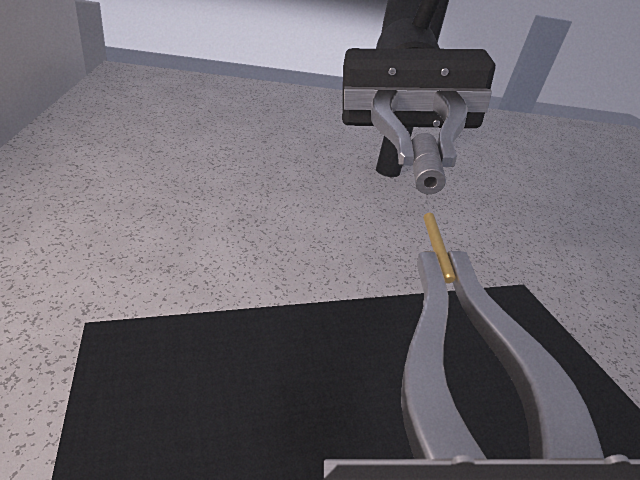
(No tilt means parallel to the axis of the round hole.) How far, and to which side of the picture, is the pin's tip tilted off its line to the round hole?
5° to the left
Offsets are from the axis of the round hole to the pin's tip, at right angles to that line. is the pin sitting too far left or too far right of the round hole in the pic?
too far left
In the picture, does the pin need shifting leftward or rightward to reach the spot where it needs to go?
It needs shifting rightward.
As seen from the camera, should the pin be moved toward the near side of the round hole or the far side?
near
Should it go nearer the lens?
Yes
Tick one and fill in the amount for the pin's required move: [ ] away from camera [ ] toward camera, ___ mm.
Toward camera, 2 mm
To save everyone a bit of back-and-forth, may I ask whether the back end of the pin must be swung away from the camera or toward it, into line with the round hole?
Toward
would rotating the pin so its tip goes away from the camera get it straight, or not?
yes
